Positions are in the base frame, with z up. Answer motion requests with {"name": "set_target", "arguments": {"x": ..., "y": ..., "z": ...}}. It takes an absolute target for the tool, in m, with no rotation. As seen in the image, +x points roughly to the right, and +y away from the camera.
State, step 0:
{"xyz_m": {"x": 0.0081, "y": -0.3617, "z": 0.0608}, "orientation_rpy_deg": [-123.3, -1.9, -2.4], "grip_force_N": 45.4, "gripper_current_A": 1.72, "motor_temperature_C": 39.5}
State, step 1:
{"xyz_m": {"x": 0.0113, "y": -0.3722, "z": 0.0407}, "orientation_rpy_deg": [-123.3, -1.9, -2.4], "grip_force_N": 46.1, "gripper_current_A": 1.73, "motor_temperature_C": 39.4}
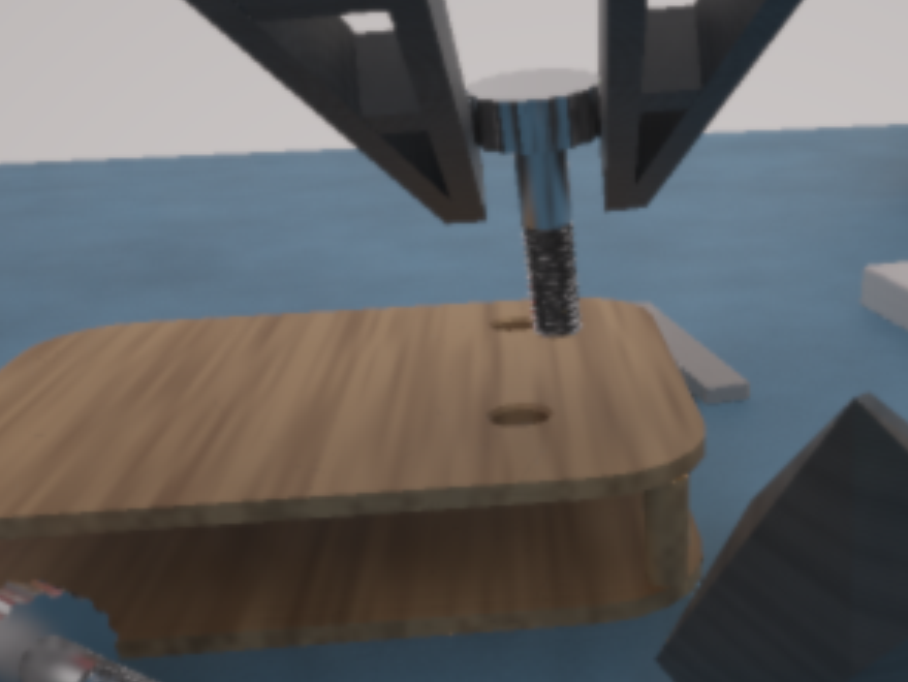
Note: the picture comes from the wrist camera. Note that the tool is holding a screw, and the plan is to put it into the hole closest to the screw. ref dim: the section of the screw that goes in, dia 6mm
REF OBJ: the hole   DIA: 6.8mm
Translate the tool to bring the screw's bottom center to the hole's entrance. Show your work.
Now at {"x": 0.0113, "y": -0.3722, "z": 0.0407}
Move by {"x": -0.0053, "y": -0.0072, "z": -0.0077}
x: 0.0113 - 0.0053 = 0.0060
y: -0.3722 - 0.0072 = -0.3794
z: 0.0407 - 0.0077 = 0.0330
=> {"name": "set_target", "arguments": {"x": 0.0060, "y": -0.3794, "z": 0.0330}}

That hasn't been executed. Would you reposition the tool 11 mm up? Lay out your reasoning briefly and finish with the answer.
Now at {"x": 0.0113, "y": -0.3722, "z": 0.0407}
Move by {"x": 0.0000, "y": 0.0000, "z": 0.0110}
x: 0.0113 + 0.0000 = 0.0113
y: -0.3722 + 0.0000 = -0.3722
z: 0.0407 + 0.0110 = 0.0517
=> {"name": "set_target", "arguments": {"x": 0.0113, "y": -0.3722, "z": 0.0517}}
